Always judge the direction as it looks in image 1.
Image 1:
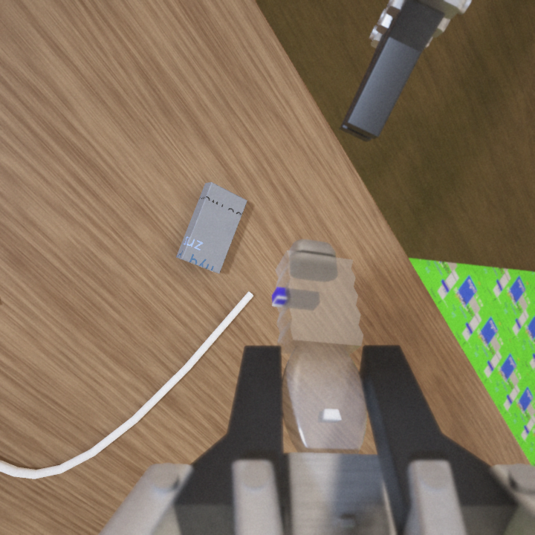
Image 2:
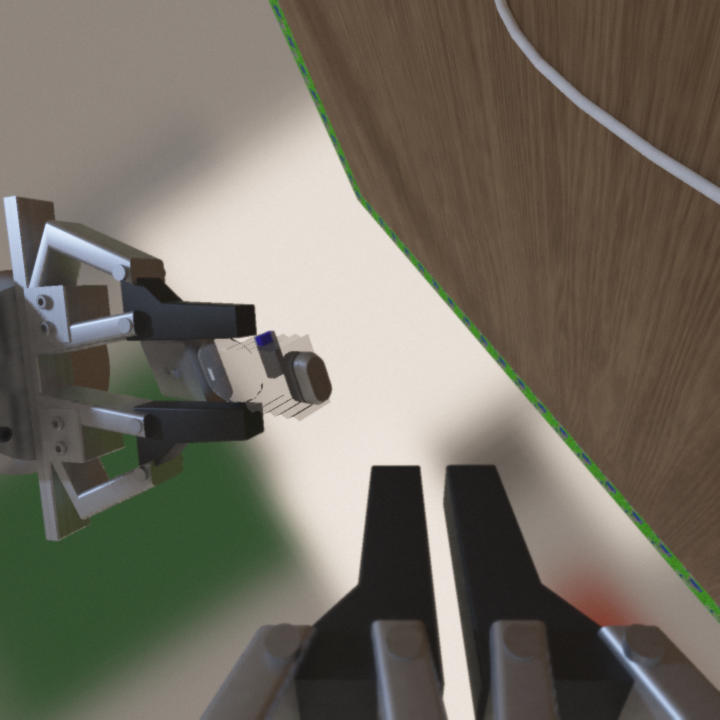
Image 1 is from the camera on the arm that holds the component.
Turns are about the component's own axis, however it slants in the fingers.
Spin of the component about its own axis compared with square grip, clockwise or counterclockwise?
clockwise

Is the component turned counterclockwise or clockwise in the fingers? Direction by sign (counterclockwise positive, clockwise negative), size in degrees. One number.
-17
